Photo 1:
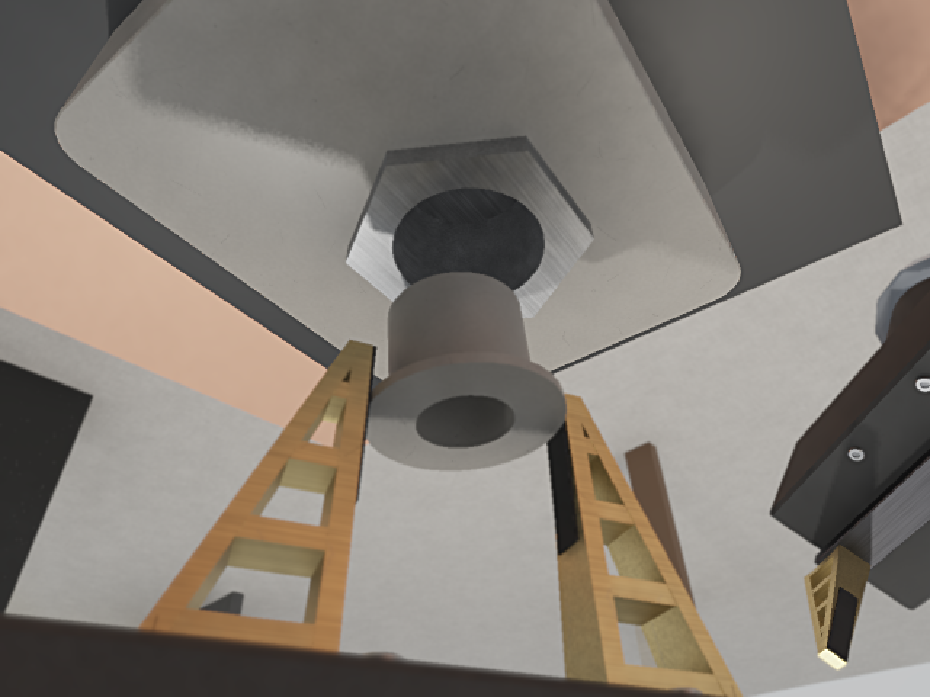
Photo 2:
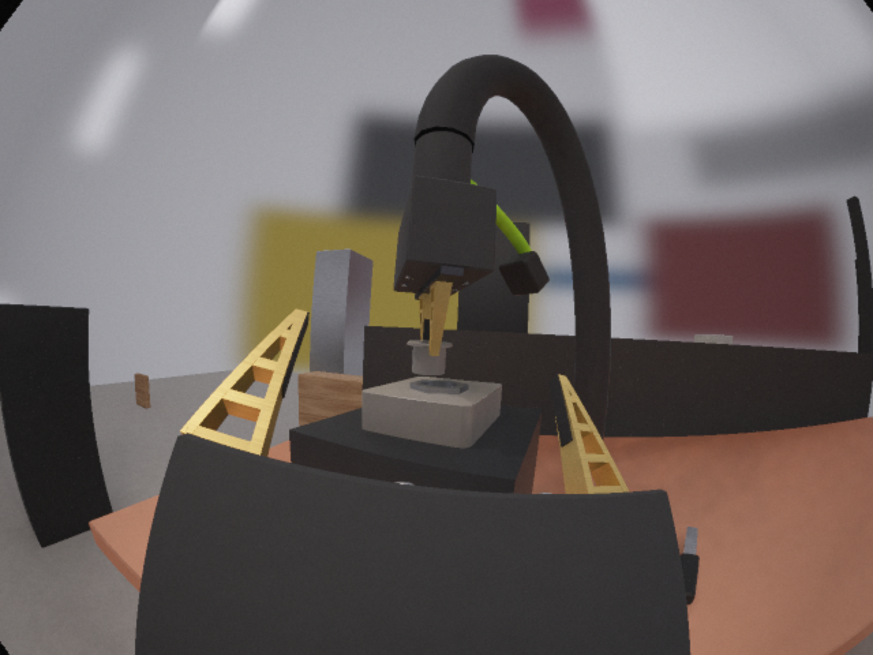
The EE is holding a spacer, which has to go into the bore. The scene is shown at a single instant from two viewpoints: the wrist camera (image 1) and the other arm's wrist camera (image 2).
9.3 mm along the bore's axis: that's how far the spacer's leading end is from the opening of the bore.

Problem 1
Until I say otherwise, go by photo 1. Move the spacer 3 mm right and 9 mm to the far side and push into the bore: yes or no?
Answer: No. That move goes the wrong way. Swing the spacer's back end 3.5° left, pivoting on its leading end. Shift the spacer 3 mm right and 9 mm to the near side. Then slide it straight in.
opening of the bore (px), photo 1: (468, 250)
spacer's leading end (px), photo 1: (454, 319)
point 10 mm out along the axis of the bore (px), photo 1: (470, 287)
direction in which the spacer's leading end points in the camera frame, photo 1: [-0.09, -0.79, 0.61]
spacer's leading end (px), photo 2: (428, 372)
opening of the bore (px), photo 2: (439, 383)
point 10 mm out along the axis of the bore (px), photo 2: (440, 371)
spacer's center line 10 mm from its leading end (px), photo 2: (429, 359)
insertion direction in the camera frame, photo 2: [-0.05, 1.00, 0.01]
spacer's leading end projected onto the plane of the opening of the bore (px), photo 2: (427, 383)
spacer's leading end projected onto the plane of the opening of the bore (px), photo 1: (453, 285)

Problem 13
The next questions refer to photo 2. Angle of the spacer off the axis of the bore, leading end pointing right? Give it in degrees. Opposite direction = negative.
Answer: -0.4

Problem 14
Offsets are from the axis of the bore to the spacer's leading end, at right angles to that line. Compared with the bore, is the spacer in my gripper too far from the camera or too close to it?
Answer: It's too close to the camera.

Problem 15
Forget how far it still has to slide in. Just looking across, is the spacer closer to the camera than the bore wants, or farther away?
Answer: closer
